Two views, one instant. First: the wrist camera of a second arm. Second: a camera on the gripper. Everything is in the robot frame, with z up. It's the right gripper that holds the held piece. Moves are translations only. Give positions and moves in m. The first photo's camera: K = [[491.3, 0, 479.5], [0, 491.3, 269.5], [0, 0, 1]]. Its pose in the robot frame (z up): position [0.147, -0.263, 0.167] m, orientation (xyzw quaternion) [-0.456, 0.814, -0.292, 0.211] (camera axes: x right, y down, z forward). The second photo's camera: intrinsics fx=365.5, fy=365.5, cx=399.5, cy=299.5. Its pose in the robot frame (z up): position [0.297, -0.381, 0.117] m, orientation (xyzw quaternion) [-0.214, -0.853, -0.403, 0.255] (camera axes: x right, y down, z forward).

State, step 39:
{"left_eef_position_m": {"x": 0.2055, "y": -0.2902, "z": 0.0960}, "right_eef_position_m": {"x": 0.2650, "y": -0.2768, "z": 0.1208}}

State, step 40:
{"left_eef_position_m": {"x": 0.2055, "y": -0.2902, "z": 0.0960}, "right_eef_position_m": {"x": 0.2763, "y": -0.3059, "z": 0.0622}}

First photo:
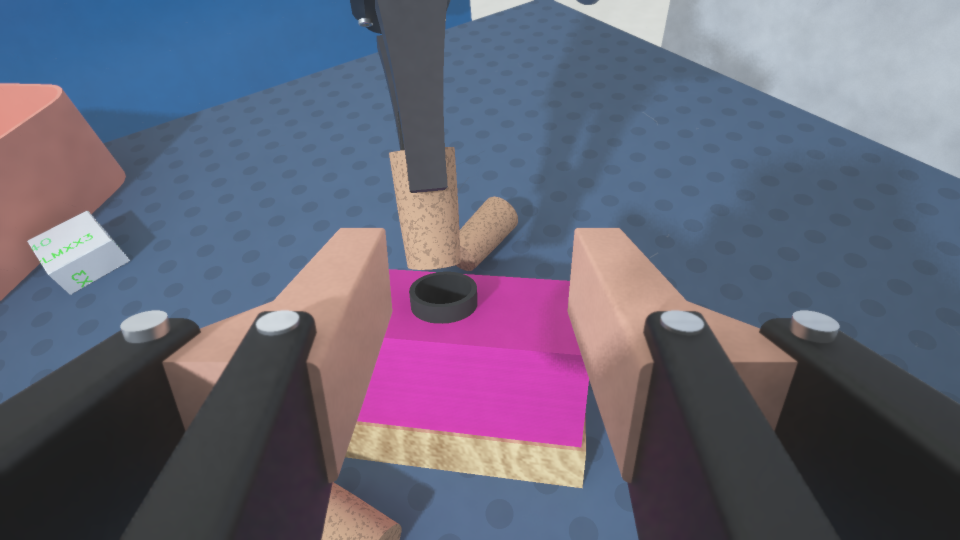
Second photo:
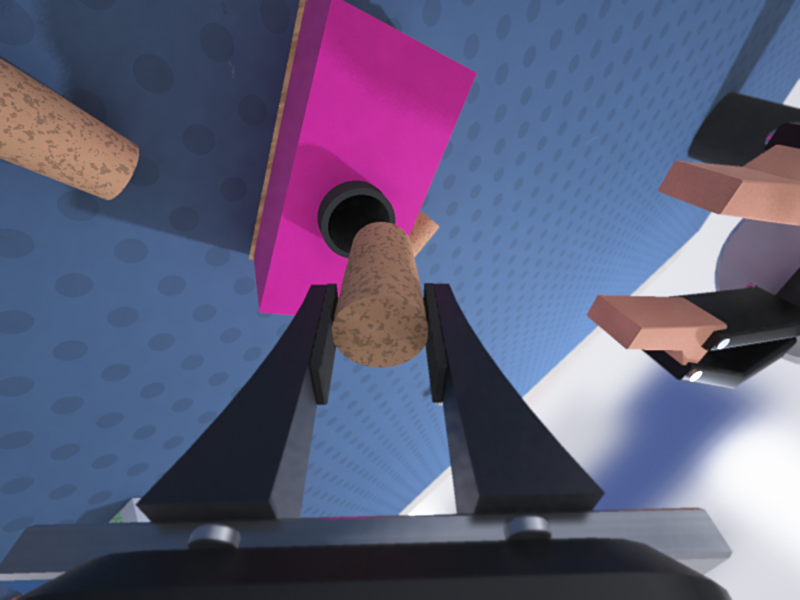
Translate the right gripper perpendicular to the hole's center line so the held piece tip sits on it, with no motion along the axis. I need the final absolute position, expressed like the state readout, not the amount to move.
{"x": 0.2787, "y": -0.3096, "z": 0.0608}
